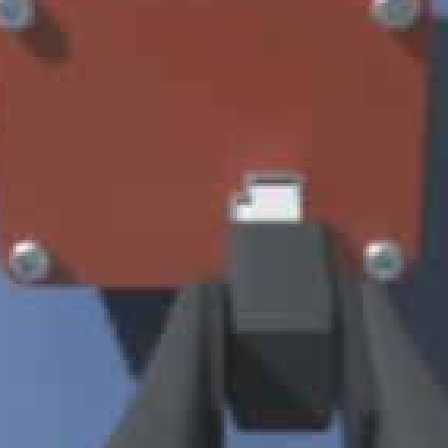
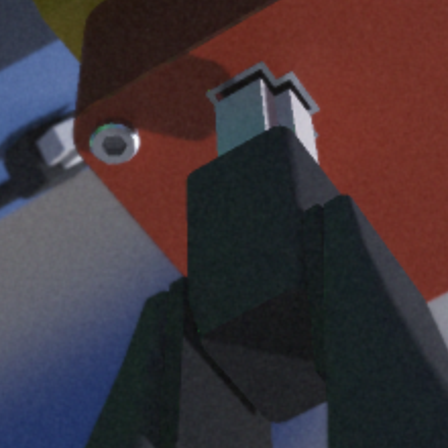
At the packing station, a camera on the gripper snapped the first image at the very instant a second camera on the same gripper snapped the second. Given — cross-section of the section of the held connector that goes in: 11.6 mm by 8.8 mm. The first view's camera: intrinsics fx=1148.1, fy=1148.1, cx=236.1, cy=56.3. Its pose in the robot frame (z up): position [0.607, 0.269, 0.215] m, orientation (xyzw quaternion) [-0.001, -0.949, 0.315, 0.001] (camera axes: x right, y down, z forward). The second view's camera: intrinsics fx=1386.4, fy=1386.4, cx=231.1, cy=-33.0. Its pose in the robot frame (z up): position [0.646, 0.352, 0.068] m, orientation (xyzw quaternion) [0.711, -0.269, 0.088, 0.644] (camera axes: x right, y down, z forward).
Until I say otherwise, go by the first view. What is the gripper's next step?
It's lined up and straight, so push it straight in.
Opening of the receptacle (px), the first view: (272, 213)
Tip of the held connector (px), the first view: (273, 219)
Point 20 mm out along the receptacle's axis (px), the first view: (277, 281)
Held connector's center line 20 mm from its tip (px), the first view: (278, 288)
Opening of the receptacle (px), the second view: (262, 114)
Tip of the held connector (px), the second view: (262, 122)
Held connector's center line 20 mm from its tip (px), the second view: (273, 222)
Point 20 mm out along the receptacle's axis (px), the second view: (272, 213)
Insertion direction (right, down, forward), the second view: [-0.04, -0.46, 0.89]
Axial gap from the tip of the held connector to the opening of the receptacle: 2 mm
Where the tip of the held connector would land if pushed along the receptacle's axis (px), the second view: (261, 114)
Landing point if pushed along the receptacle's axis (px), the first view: (273, 214)
